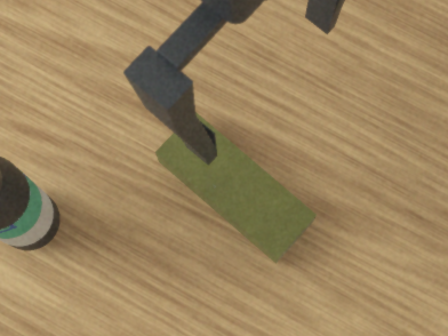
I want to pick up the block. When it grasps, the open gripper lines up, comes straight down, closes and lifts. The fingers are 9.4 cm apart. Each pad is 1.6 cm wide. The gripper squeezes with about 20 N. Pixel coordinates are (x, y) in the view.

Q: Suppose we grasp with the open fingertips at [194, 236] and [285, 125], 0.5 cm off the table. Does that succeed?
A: Yes.
